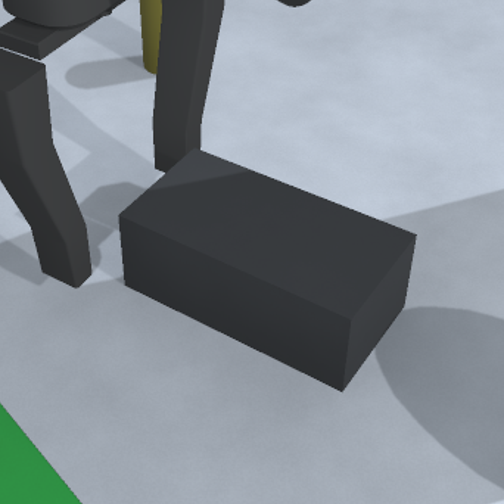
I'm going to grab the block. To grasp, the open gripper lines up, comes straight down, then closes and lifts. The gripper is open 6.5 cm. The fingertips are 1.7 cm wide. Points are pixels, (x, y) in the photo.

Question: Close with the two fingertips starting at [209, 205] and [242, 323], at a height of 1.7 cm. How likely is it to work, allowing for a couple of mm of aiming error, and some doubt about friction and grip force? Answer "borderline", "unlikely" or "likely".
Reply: unlikely
